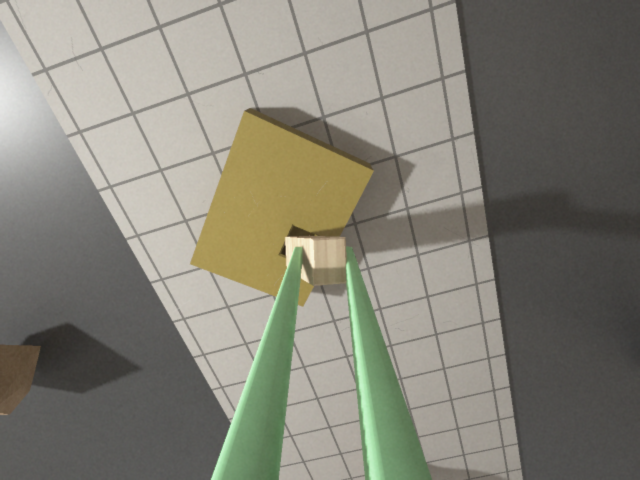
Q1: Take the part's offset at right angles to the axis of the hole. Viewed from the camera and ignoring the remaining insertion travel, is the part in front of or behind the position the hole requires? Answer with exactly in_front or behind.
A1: behind
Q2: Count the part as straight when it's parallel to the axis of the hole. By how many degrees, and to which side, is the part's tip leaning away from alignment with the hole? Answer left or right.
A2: 10 degrees, left
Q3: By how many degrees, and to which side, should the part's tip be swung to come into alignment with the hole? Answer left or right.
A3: 10 degrees, right
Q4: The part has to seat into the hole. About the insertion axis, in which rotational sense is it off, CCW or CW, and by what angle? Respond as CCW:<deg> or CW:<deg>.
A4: CCW:24
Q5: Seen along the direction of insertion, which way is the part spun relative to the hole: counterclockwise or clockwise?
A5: It's spun counterclockwise.
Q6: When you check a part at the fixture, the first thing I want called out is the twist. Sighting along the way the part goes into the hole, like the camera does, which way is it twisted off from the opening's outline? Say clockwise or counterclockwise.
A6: counterclockwise
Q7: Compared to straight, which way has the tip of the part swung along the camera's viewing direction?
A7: Away from the camera
